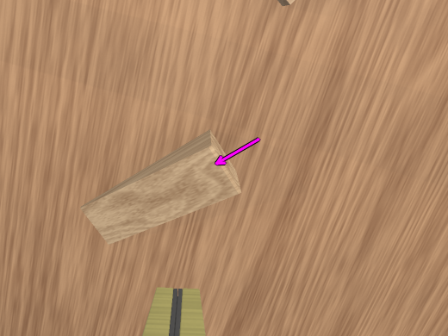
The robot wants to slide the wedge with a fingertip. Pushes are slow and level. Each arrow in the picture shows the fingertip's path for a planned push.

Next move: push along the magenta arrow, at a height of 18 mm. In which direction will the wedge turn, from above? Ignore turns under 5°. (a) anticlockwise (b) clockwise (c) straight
c
